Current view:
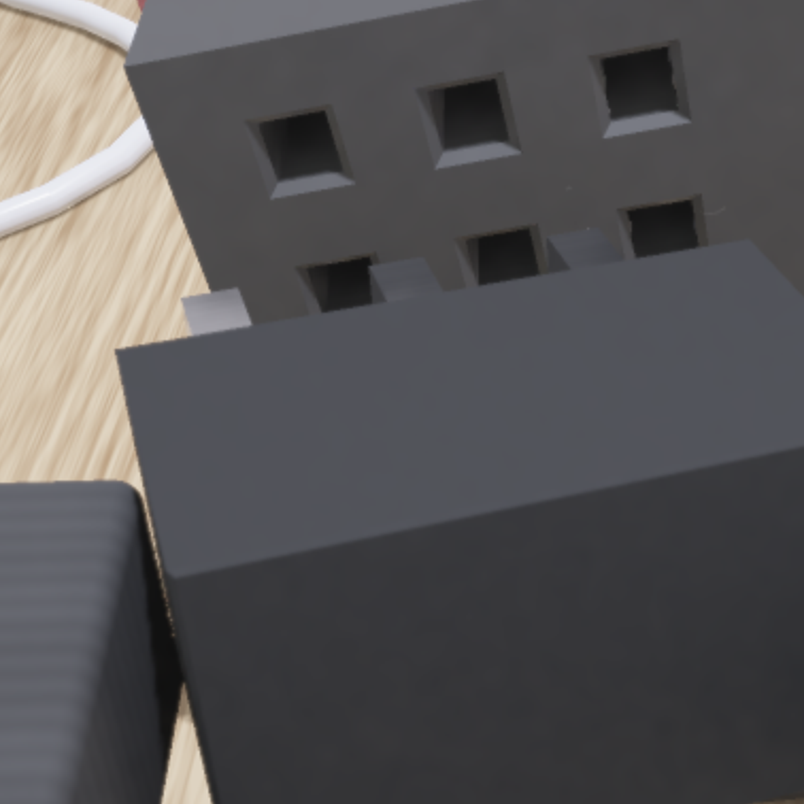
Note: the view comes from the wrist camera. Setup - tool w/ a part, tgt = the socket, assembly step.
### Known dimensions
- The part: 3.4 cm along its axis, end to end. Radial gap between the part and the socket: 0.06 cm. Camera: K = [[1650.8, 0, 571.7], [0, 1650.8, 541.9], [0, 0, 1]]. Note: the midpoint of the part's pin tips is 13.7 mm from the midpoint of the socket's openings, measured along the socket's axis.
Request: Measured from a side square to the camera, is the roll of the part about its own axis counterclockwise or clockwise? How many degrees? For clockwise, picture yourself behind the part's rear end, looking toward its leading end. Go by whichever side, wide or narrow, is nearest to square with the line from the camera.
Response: clockwise, 19 degrees
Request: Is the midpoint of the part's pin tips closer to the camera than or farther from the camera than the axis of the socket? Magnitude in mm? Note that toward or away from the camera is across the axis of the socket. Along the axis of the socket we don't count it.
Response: farther, 5.1 mm
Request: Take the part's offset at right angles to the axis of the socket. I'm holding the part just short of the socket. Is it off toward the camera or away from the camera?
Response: It's off away from the camera.
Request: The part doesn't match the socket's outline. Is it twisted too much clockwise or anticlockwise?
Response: clockwise
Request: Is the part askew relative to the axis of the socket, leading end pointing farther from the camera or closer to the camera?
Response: farther
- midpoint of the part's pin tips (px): (405, 365)
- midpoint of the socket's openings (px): (487, 196)
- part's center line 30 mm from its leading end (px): (543, 639)
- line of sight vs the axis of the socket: 30 degrees
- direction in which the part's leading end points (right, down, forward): [-0.32, -0.57, 0.76]
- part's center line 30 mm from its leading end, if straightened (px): (388, 696)
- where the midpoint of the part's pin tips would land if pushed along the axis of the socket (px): (410, 255)
